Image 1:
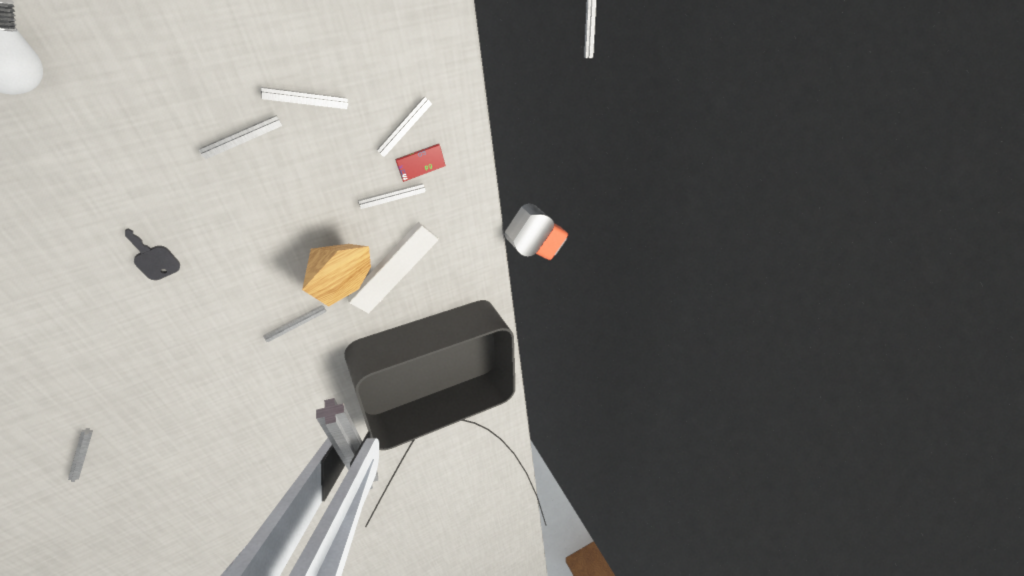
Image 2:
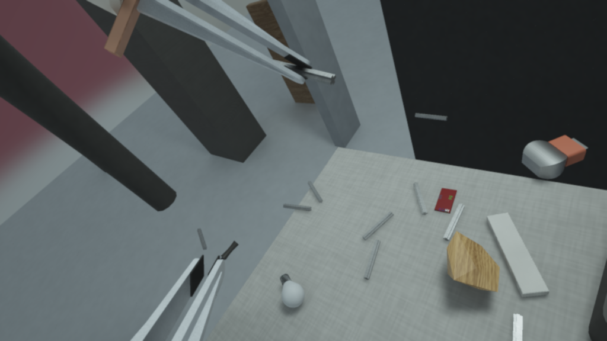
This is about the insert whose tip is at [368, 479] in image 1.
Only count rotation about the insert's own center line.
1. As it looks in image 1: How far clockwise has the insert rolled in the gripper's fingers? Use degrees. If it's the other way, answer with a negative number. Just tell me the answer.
-17.2
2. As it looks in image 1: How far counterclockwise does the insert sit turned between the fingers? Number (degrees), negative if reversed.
+17.2
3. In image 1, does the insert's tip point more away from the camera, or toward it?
away
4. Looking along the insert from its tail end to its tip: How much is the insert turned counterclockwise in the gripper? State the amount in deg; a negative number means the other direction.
+17.2
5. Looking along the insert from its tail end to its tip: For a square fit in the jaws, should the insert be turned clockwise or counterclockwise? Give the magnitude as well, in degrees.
clockwise, 17.2°
